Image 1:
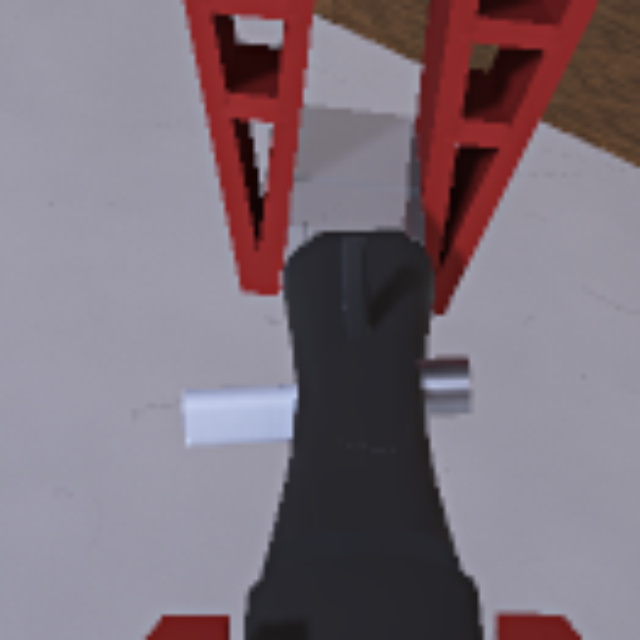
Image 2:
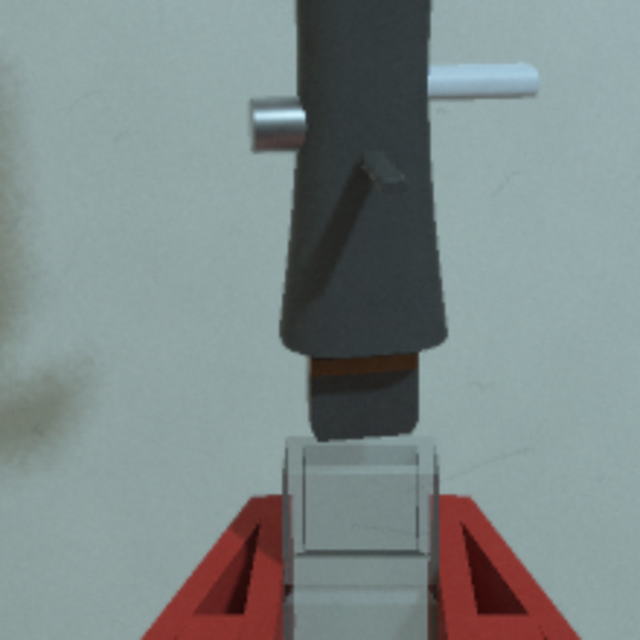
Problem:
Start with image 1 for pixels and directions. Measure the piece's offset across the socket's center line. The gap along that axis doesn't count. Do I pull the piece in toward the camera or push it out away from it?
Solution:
Push it out away from the camera, 4 mm.
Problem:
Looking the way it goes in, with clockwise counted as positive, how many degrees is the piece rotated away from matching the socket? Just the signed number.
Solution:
-10
